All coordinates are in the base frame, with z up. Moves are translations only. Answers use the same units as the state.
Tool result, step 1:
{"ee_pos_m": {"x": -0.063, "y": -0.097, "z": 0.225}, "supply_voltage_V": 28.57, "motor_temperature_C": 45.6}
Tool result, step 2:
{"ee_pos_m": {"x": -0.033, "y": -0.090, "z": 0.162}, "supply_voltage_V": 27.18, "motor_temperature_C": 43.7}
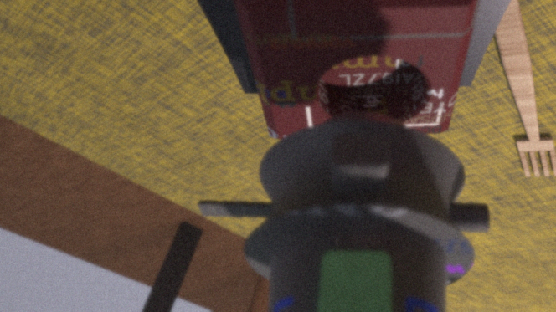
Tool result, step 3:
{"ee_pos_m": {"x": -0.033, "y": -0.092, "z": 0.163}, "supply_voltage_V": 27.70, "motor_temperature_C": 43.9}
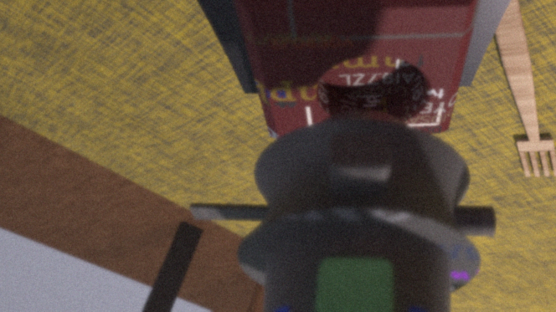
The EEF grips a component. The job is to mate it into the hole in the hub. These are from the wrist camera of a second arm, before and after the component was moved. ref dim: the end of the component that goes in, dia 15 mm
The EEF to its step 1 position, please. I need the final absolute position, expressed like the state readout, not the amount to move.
{"x": -0.063, "y": -0.097, "z": 0.225}
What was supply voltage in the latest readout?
27.70 V
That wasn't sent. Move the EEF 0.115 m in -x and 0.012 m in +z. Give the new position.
{"x": -0.148, "y": -0.092, "z": 0.175}
